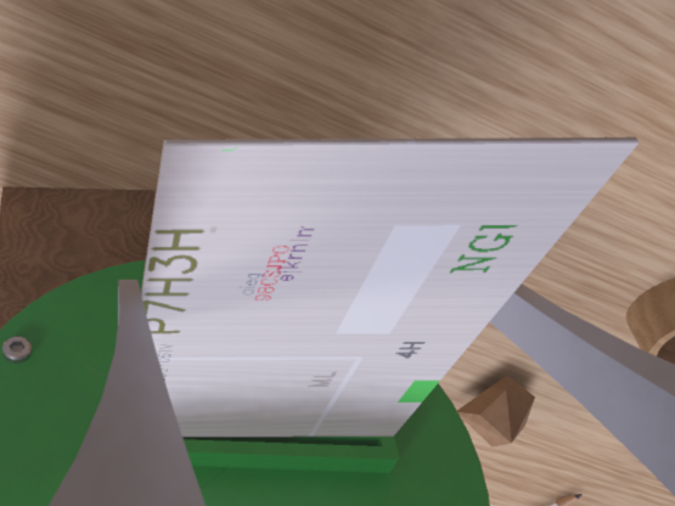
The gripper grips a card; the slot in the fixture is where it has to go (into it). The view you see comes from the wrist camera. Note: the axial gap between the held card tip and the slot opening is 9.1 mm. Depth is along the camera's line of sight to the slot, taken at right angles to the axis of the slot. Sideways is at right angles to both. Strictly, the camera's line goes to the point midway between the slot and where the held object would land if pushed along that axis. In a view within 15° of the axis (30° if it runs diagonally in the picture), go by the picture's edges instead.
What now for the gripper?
Tilt the card's tail end 4° left and 8° farther from the camera, pivoting on its tip. Roll it 3° clockwise, as seen from its tail end. Shift the card 1.4 mm left and 4.7 mm farther from the camera. Then slide it straight in.
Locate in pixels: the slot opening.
(248, 437)
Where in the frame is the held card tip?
(256, 434)
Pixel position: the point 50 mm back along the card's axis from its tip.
(320, 303)
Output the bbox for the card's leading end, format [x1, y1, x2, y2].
[127, 432, 386, 437]
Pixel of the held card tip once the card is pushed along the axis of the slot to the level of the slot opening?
(249, 458)
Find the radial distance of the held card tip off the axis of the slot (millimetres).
4.9 mm
